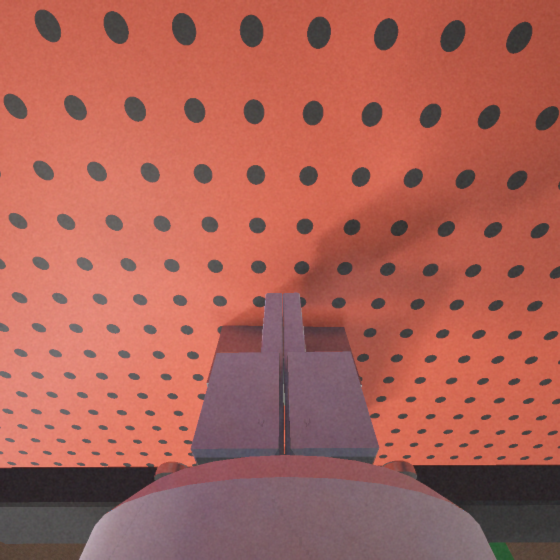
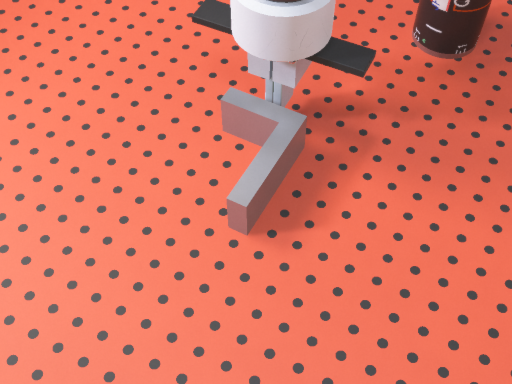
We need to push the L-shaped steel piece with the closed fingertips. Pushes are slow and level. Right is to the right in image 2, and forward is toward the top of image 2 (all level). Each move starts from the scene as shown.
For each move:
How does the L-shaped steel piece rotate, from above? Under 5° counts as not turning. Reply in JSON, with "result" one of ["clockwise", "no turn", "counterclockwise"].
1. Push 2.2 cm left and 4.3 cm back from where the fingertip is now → {"result": "counterclockwise"}
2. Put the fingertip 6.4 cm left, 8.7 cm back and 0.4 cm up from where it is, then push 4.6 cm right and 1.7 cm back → {"result": "counterclockwise"}
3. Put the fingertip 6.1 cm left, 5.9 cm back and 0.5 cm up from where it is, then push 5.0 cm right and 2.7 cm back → {"result": "counterclockwise"}
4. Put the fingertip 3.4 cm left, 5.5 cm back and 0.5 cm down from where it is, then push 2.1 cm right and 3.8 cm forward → {"result": "clockwise"}
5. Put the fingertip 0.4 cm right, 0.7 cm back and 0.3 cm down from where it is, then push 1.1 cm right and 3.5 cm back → {"result": "clockwise"}
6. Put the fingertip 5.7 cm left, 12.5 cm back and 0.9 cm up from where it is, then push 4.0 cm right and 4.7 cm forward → {"result": "counterclockwise"}
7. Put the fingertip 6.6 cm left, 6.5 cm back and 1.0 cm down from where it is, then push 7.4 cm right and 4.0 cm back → {"result": "counterclockwise"}
